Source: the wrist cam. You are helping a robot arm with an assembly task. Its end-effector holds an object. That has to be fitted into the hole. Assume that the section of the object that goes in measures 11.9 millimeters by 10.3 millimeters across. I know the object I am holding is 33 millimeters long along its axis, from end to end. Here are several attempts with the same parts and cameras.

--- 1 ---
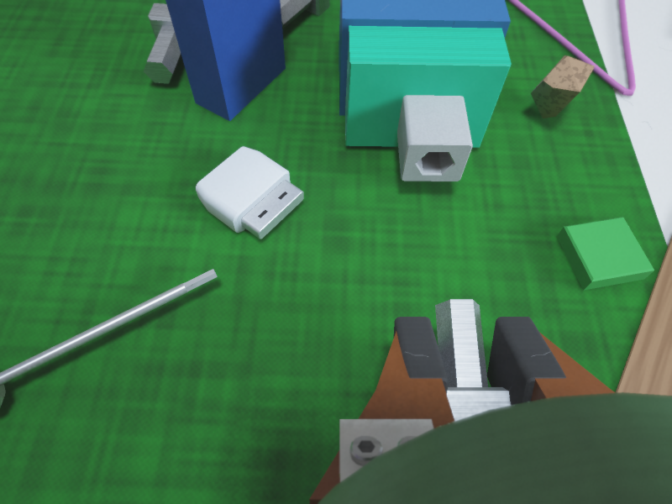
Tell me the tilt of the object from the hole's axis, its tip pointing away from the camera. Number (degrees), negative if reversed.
-8
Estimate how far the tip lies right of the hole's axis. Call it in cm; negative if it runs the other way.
0.1
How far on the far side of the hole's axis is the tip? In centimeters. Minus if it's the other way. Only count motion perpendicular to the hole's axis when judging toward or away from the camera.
-0.5
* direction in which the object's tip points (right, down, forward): [0.01, -0.92, 0.38]
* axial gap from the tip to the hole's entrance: 5.4 cm

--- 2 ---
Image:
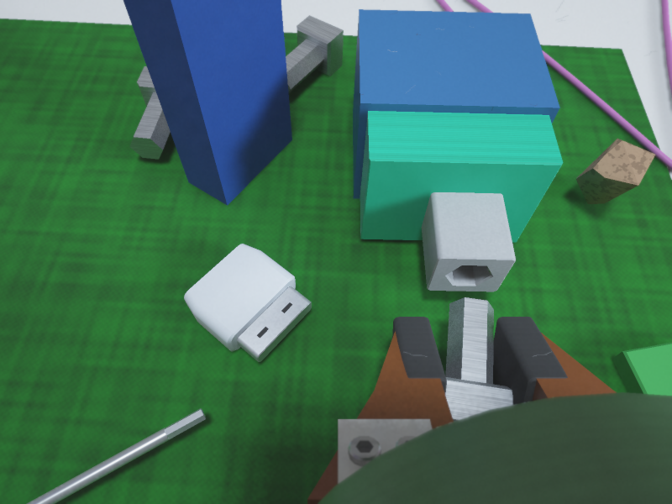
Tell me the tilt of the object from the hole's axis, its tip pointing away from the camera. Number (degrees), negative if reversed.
-1
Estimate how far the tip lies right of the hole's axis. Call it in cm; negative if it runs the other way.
0.0
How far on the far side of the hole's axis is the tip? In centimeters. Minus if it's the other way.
0.1
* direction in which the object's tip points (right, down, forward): [0.16, -0.87, 0.47]
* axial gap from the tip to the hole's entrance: 0.9 cm

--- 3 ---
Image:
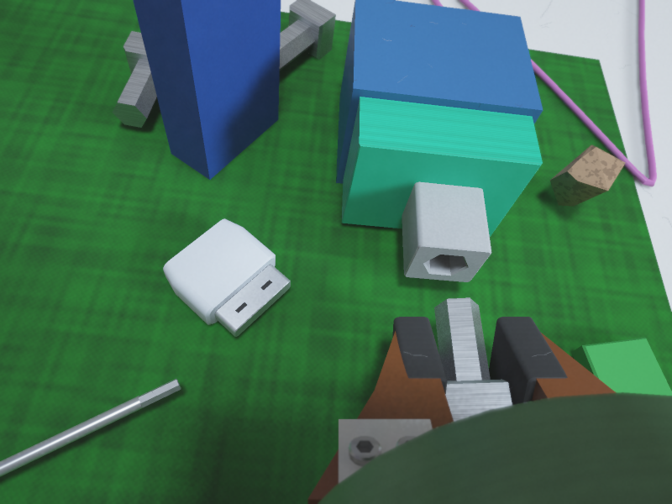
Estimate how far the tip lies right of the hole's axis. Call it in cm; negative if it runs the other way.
0.2
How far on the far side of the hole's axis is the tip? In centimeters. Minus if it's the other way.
-0.1
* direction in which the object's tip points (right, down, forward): [0.00, -0.86, 0.51]
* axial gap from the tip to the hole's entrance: 1.3 cm
